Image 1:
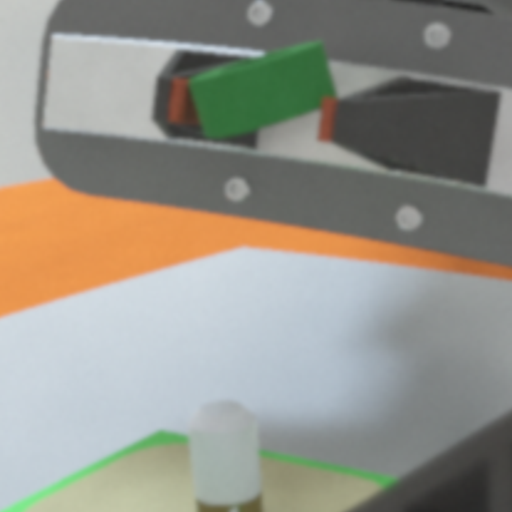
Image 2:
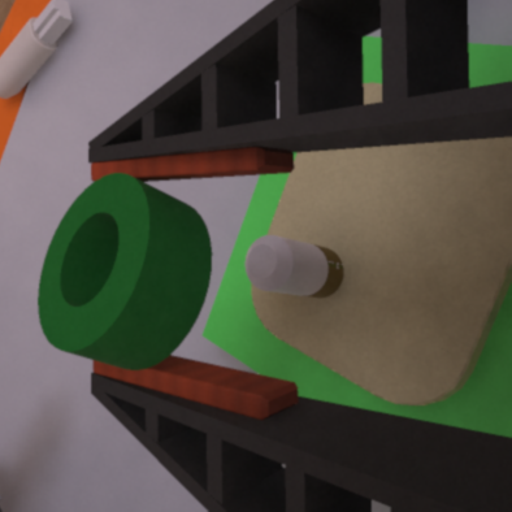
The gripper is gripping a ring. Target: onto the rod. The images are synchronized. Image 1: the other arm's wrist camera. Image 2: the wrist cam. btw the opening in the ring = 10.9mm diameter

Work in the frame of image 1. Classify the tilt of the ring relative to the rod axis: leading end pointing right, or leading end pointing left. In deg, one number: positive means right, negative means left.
+13

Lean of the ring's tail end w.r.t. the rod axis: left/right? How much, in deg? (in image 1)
13° left

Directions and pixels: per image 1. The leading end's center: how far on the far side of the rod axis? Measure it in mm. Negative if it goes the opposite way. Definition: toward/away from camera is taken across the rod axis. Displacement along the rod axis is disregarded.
+11.6

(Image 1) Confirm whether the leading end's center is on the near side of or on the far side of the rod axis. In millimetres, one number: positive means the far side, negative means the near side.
+11.6

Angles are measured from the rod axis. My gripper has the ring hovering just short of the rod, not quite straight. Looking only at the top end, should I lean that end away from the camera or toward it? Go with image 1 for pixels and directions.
Away from the camera.

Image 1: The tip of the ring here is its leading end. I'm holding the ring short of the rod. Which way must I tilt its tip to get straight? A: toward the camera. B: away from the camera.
A
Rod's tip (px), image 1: [220, 407]
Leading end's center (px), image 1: [272, 117]
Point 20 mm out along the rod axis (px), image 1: [209, 274]
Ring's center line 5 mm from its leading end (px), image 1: [262, 85]
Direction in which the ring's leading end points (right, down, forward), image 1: [0.28, 0.84, 0.46]
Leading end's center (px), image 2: [149, 282]
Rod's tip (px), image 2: [261, 261]
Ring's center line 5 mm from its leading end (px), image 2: [116, 269]
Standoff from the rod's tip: 40.8 mm
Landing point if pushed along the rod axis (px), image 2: [334, 305]
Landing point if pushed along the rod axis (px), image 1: [288, 378]

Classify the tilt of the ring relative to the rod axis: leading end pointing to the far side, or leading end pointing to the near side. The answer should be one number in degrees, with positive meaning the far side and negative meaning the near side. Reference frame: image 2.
-7

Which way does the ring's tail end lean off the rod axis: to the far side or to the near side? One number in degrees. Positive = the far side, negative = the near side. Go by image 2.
+7
